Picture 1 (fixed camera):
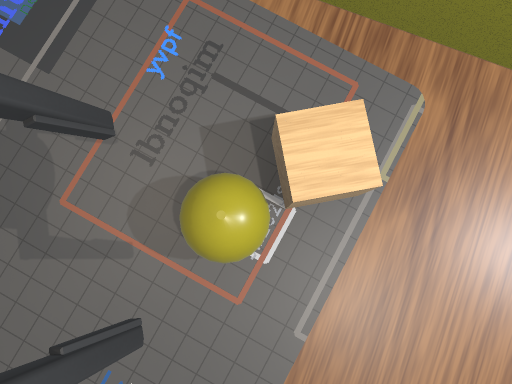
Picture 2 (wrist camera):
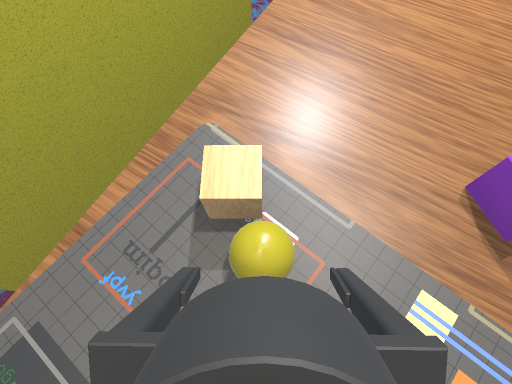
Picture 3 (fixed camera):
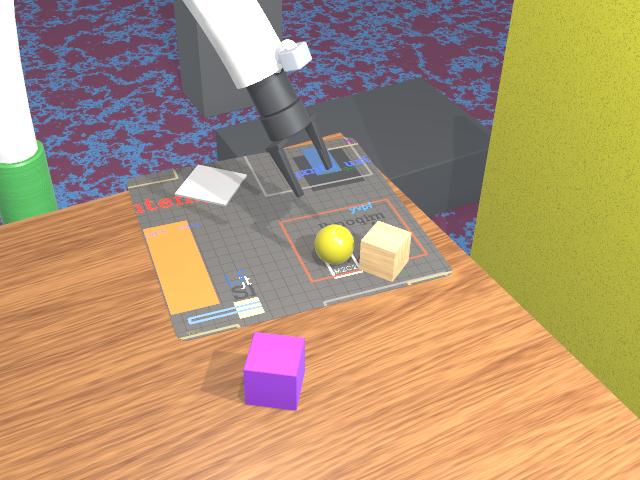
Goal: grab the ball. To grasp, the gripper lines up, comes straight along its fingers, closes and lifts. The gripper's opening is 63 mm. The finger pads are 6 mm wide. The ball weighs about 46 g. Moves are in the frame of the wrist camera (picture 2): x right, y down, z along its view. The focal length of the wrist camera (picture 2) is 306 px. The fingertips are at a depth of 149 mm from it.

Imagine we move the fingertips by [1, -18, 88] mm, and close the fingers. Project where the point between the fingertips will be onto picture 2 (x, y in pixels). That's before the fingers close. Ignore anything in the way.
[262, 219]

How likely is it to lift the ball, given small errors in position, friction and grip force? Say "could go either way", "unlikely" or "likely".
unlikely

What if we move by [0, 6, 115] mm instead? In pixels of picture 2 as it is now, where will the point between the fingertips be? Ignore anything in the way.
[260, 245]

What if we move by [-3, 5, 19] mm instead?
[258, 272]
